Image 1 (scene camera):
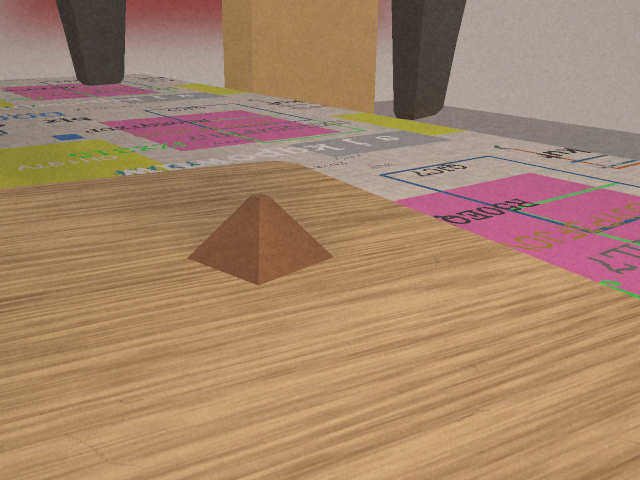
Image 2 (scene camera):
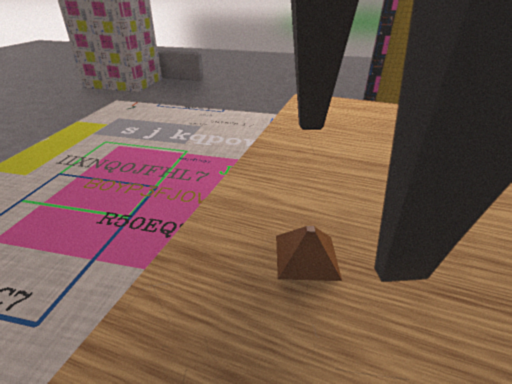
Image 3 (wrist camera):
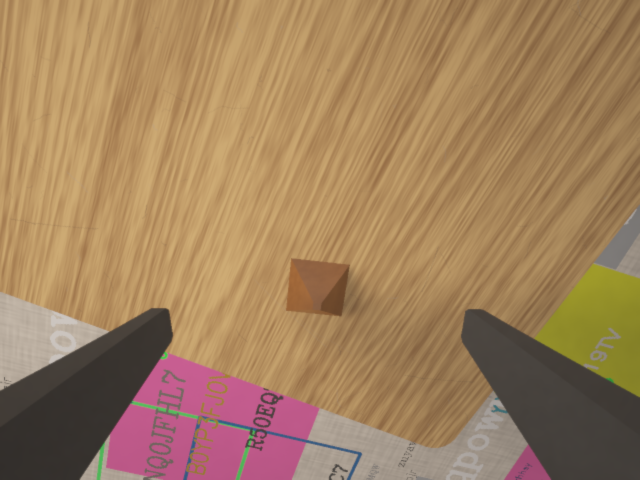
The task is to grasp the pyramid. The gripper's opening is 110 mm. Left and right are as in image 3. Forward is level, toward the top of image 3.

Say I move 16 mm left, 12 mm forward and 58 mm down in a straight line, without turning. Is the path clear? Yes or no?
No
